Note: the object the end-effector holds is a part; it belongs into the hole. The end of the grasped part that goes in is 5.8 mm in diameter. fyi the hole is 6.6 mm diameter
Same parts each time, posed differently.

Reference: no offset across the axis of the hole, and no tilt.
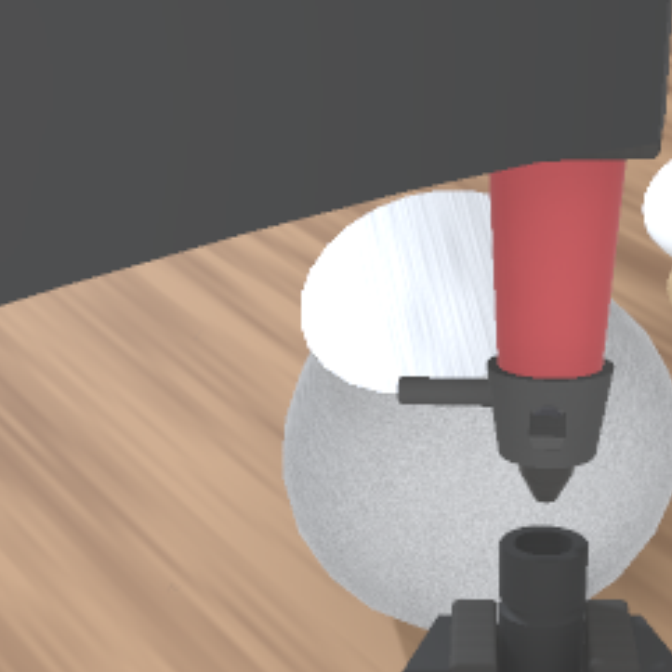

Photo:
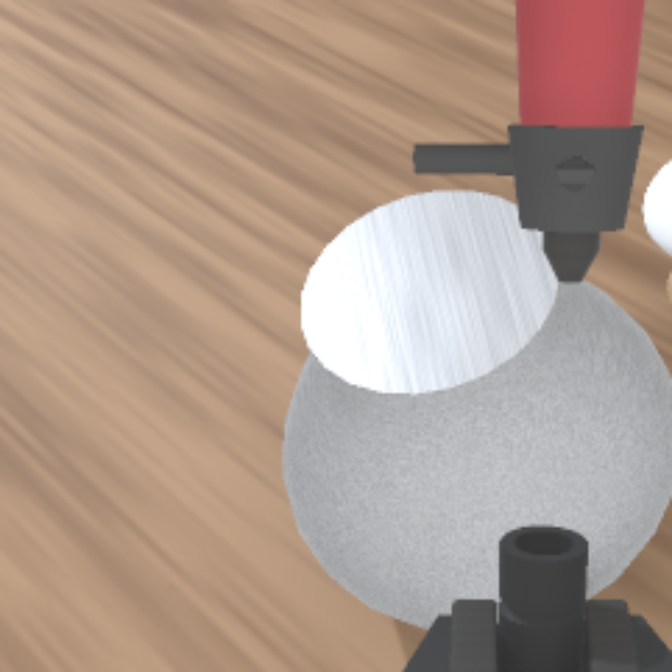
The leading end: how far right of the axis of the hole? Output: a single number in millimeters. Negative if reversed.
+1.7
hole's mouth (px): [544, 542]
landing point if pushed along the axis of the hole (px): [559, 535]

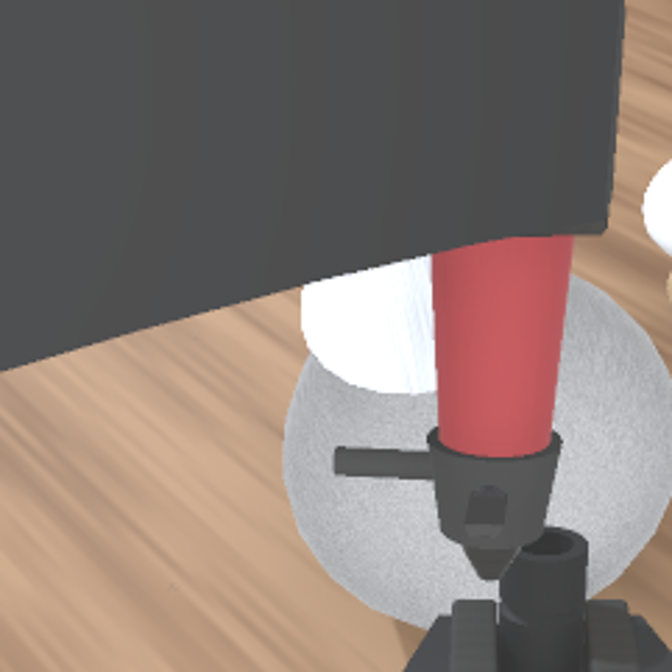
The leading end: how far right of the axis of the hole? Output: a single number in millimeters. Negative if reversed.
-5.6
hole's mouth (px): [544, 542]
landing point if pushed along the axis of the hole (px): [489, 577]

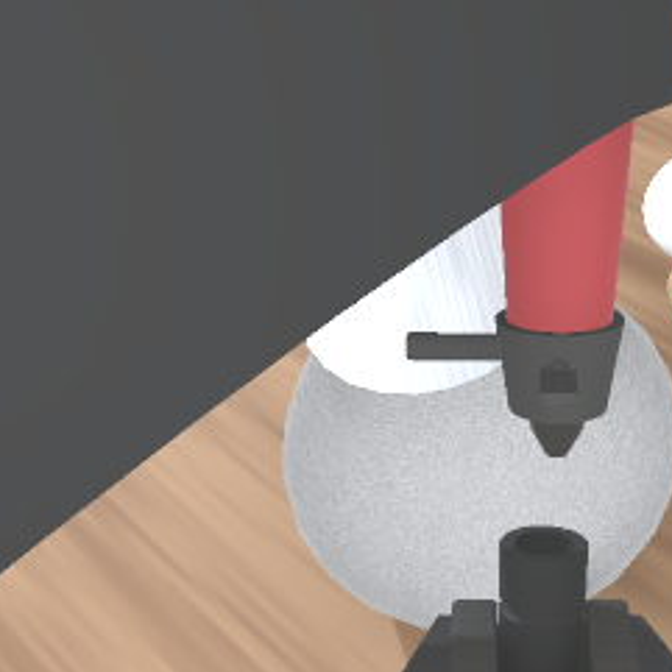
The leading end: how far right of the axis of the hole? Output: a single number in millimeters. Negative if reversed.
+1.0
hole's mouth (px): [544, 542]
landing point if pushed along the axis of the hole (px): [553, 538]

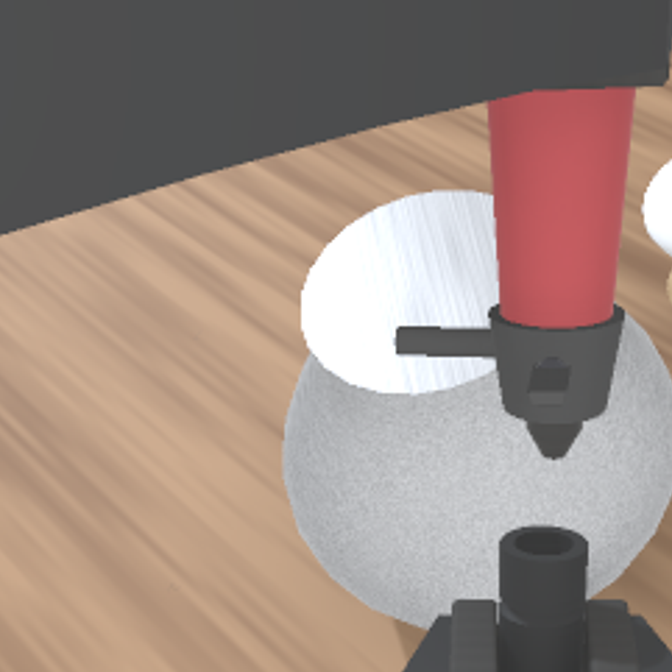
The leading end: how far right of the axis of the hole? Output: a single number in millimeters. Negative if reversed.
+0.7
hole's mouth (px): [544, 542]
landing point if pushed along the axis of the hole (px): [549, 558]

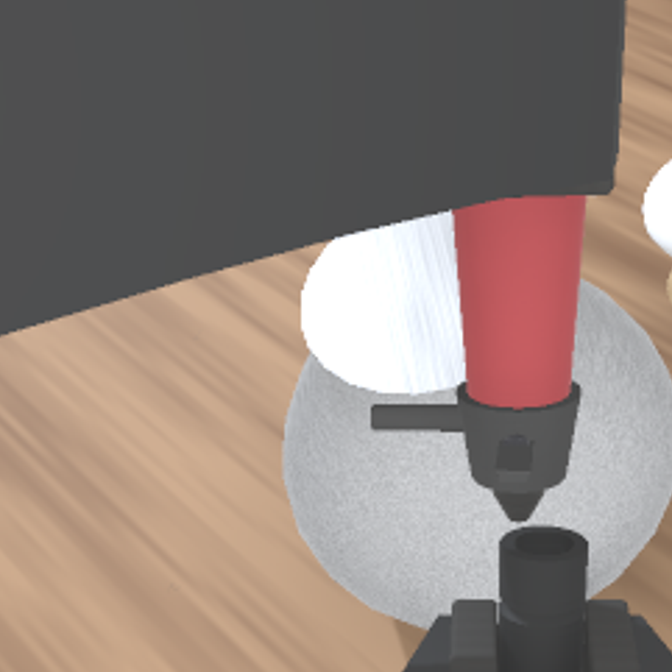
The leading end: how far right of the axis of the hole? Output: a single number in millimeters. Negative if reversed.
-2.9
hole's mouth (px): [544, 542]
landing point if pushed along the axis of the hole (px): [518, 535]

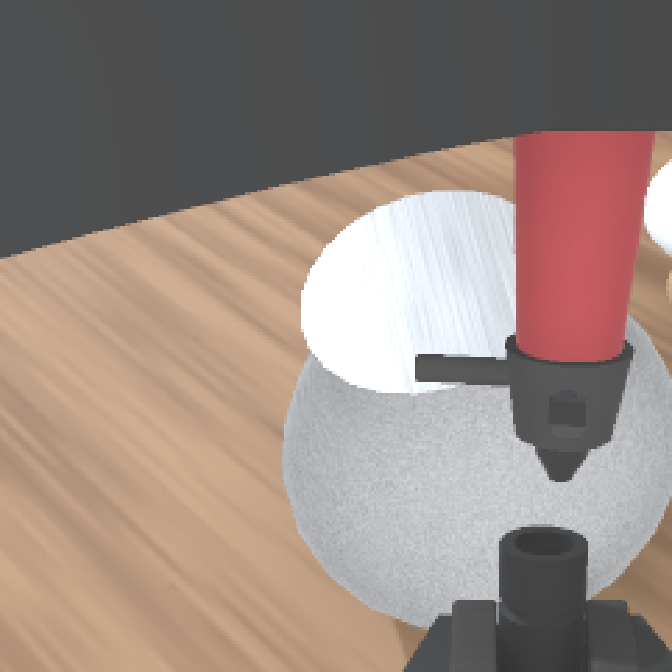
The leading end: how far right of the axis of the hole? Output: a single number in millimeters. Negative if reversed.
+1.5
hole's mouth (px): [544, 542]
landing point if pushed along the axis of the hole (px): [557, 539]

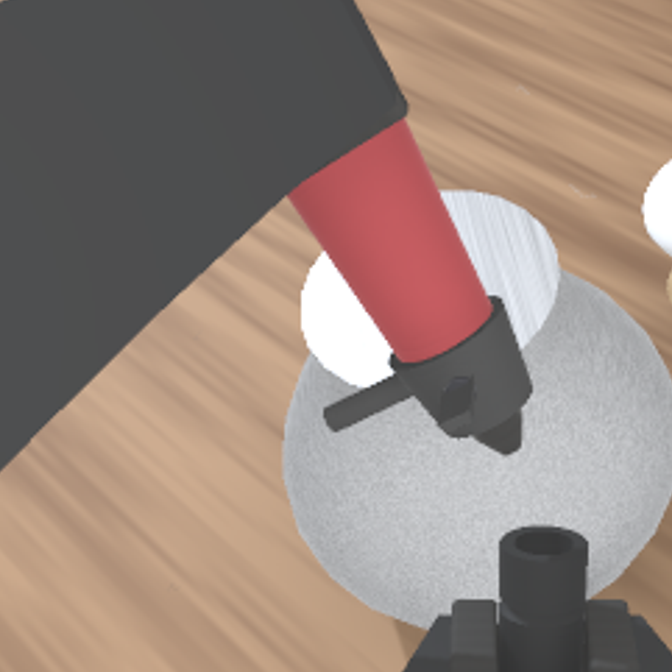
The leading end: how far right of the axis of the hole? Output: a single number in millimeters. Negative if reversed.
-3.8
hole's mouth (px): [544, 542]
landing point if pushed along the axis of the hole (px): [509, 539]
